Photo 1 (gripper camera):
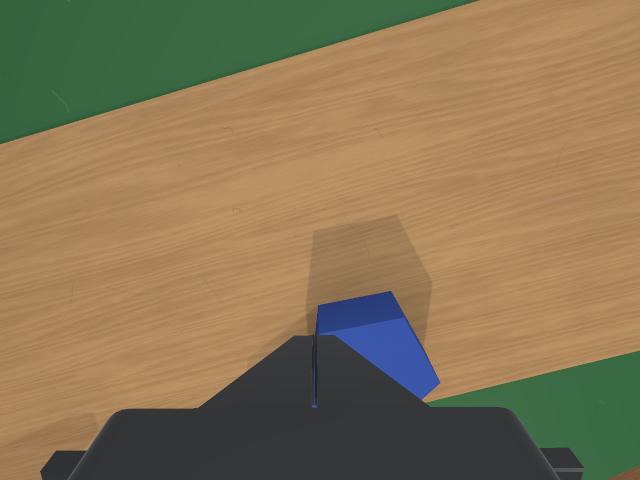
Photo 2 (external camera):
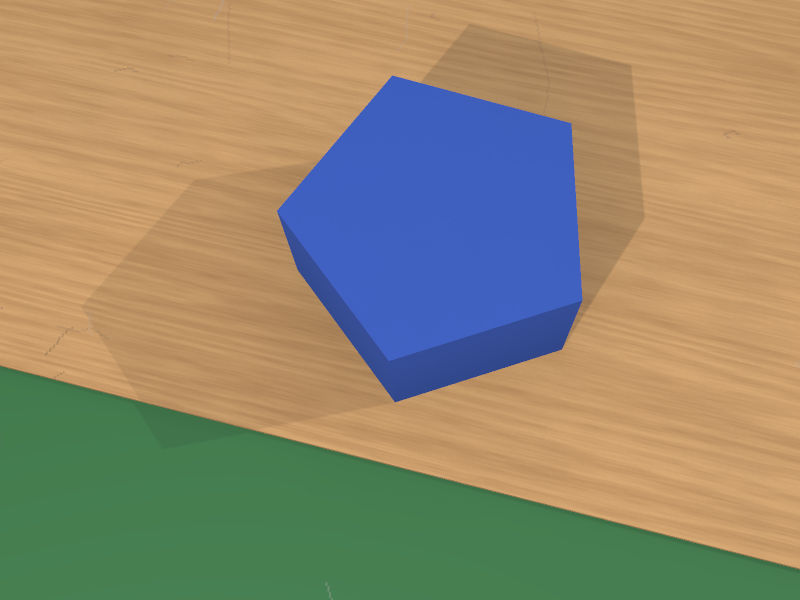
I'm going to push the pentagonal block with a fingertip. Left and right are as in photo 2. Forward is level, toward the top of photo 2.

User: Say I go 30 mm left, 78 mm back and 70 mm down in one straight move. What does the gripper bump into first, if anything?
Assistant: Nothing
